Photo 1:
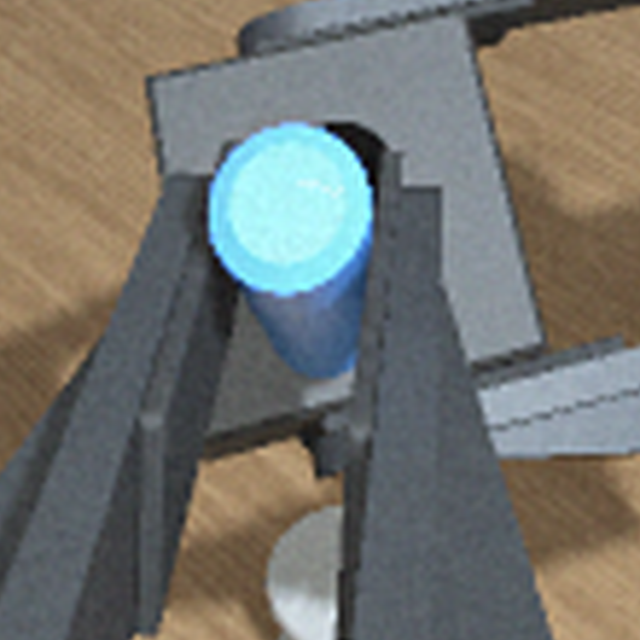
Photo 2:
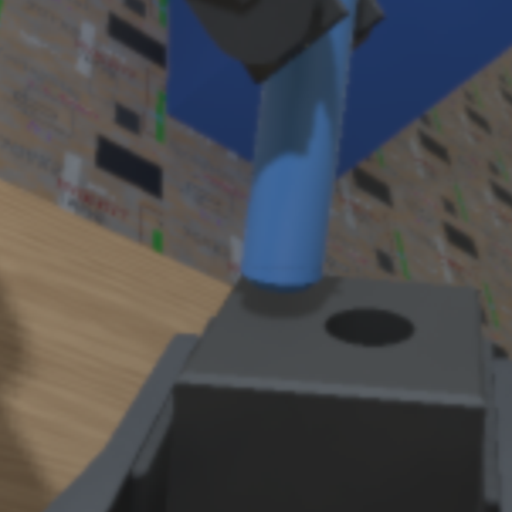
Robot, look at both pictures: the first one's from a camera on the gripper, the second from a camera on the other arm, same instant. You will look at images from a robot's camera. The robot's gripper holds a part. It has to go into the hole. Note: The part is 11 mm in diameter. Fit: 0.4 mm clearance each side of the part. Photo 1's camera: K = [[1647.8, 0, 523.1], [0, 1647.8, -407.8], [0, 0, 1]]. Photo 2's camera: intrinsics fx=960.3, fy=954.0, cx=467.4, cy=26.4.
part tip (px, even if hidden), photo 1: x=326, y=317
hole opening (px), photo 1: x=339, y=180
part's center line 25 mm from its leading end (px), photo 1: x=311, y=274
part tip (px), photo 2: x=280, y=283
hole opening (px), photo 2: x=369, y=326
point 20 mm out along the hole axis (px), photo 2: x=382, y=178
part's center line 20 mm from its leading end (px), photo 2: x=298, y=137
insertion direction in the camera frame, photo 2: [-0.09, 0.99, 0.10]
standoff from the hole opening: 3 mm
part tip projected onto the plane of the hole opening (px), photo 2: x=278, y=306
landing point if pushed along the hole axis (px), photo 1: x=324, y=321
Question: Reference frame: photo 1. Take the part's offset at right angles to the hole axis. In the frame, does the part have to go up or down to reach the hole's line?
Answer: It has to go up in the frame.
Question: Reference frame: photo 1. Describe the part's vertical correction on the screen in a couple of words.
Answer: Move it up
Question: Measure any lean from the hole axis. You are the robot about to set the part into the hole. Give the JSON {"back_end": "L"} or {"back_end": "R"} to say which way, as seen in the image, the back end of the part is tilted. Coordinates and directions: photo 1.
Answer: {"back_end": "L"}
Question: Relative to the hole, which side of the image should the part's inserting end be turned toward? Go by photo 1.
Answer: Left
